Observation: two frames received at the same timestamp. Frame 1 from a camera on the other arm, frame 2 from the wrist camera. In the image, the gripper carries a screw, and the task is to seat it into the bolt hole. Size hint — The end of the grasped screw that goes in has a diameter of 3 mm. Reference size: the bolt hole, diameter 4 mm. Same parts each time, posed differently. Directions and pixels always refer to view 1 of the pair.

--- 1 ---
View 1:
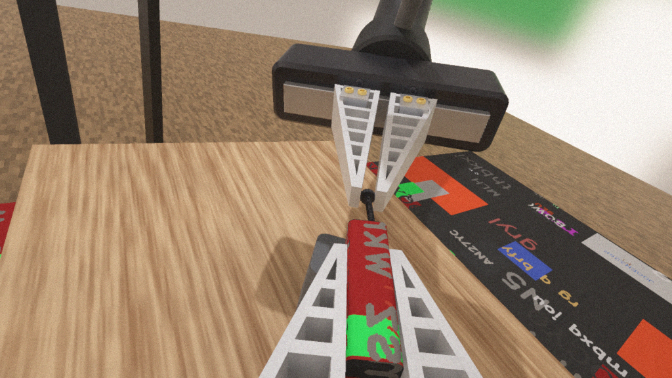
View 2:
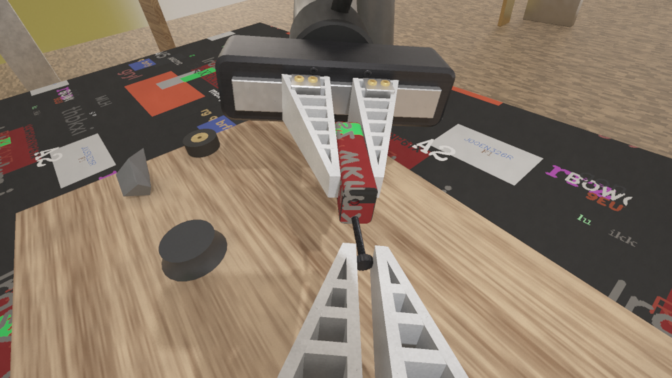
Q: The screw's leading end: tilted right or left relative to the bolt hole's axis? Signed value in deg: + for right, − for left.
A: 3
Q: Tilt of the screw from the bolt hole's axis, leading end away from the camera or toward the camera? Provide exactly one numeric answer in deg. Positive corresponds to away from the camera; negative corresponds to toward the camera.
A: -4
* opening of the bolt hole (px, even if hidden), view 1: (369, 235)

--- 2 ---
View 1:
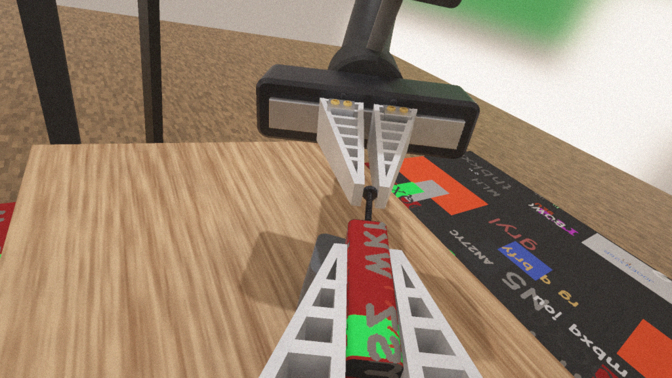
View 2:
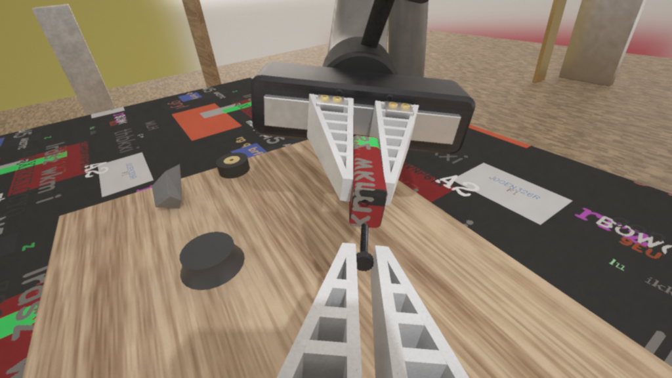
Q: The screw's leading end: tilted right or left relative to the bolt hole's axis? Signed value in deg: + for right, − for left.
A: -4
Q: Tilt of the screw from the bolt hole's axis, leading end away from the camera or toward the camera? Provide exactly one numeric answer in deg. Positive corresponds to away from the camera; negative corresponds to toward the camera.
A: 0
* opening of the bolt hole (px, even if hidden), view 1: (369, 235)

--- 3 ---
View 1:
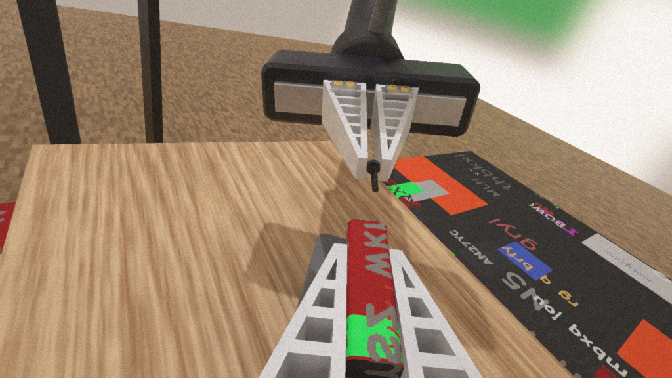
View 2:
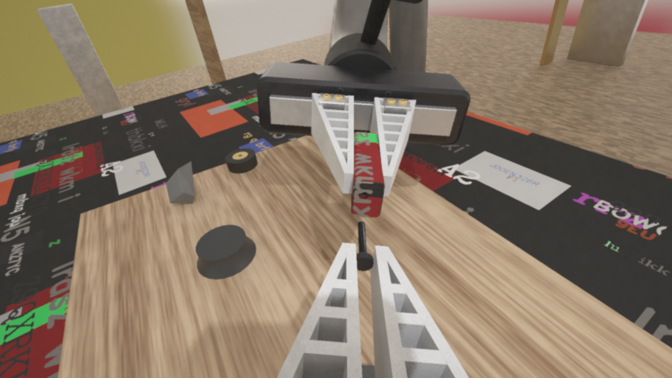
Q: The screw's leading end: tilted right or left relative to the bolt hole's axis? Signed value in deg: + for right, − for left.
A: 0
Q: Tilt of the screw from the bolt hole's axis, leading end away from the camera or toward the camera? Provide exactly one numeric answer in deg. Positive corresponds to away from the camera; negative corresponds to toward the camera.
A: 0
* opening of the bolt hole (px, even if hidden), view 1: (369, 235)

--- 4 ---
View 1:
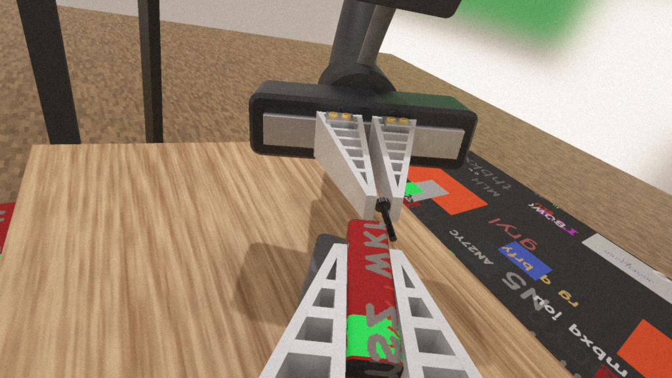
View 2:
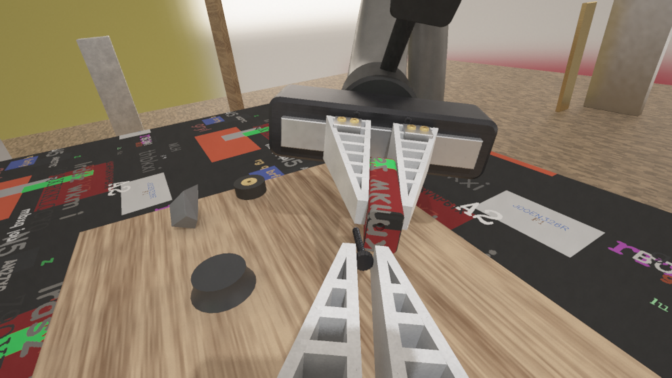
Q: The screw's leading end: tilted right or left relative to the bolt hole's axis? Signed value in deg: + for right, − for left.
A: 8
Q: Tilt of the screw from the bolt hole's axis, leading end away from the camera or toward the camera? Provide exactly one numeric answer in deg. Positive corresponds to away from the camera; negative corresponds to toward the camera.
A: 7
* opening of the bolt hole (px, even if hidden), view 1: (369, 235)

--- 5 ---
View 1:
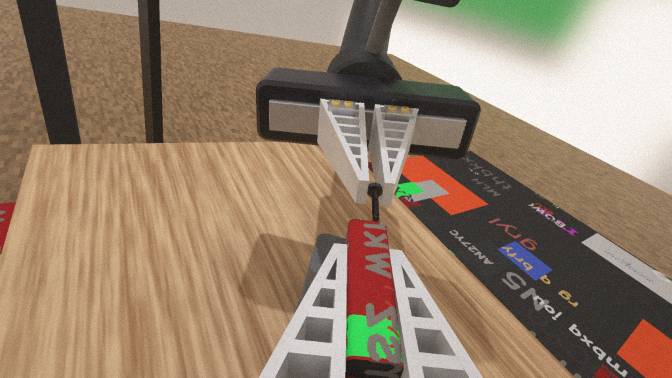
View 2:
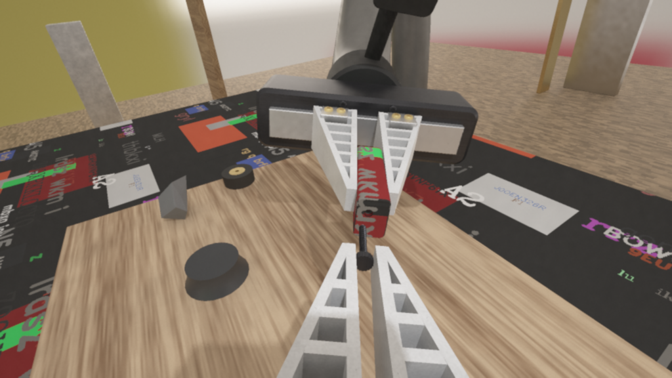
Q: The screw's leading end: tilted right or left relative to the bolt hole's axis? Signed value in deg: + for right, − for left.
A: -1
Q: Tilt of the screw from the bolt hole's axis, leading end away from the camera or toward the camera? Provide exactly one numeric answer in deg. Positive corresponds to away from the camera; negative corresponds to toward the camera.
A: 2
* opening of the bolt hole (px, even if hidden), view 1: (369, 235)
